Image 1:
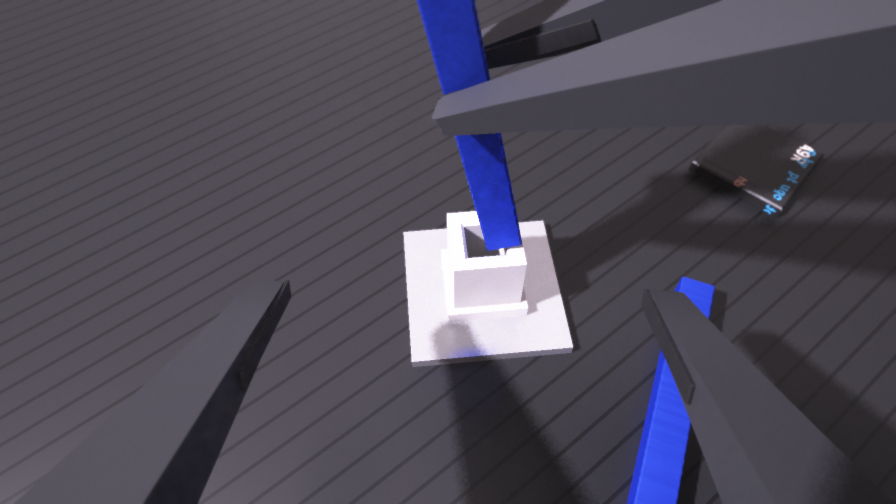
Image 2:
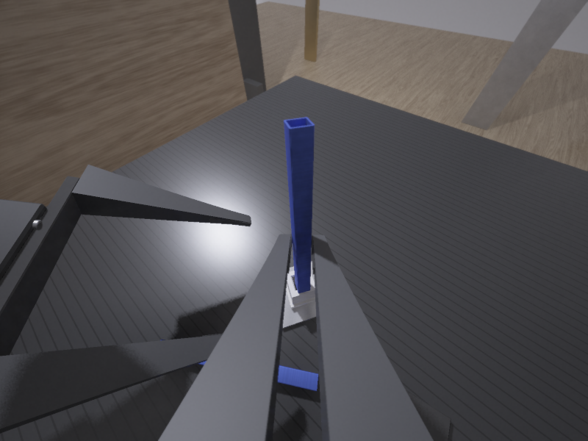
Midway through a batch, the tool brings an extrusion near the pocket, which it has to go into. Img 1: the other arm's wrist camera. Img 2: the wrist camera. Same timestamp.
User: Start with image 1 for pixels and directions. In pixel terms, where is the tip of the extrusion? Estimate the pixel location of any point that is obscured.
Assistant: [502, 234]

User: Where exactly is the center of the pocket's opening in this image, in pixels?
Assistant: [485, 238]

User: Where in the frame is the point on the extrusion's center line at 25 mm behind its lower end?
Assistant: [488, 174]

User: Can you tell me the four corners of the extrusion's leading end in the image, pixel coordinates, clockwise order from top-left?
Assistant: [483, 223], [517, 217], [522, 244], [487, 251]

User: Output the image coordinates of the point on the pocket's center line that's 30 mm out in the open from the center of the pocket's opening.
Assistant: [490, 165]

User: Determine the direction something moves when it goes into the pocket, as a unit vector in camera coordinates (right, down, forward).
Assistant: [0.02, 0.58, 0.81]

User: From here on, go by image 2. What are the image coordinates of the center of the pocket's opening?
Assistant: [300, 281]

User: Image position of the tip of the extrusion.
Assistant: [302, 286]

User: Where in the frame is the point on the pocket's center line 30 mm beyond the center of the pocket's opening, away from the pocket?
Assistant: [300, 266]

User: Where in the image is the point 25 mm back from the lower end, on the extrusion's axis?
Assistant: [302, 268]

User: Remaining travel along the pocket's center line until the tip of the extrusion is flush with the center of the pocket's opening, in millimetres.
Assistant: 1 mm

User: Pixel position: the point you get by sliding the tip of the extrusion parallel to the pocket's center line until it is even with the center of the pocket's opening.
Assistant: [302, 286]

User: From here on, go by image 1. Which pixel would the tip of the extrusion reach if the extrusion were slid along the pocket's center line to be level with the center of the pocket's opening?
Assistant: [502, 236]

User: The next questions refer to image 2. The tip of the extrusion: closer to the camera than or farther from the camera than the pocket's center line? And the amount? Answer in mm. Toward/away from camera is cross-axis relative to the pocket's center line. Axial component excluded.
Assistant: 5 mm closer

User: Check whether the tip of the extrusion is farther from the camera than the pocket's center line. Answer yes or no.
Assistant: No

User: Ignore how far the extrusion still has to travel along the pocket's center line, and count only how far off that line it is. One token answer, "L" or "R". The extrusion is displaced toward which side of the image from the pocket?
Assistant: R

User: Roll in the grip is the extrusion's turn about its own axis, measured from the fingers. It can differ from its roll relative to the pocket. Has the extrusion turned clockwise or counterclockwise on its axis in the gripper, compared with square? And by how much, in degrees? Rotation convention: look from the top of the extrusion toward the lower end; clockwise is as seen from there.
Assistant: 17° counterclockwise

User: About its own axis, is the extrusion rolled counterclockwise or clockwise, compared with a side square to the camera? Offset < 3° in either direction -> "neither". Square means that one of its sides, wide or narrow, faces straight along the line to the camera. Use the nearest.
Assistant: Counterclockwise

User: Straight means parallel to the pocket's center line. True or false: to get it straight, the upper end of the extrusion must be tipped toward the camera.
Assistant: True

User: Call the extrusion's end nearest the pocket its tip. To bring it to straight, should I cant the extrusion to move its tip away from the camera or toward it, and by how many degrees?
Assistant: Tip away from the camera, 12°

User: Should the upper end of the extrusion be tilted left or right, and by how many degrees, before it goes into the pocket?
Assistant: Right, 2 degrees

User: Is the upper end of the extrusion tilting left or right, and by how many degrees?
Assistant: Left, 2 degrees

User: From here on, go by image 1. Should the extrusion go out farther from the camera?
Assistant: No
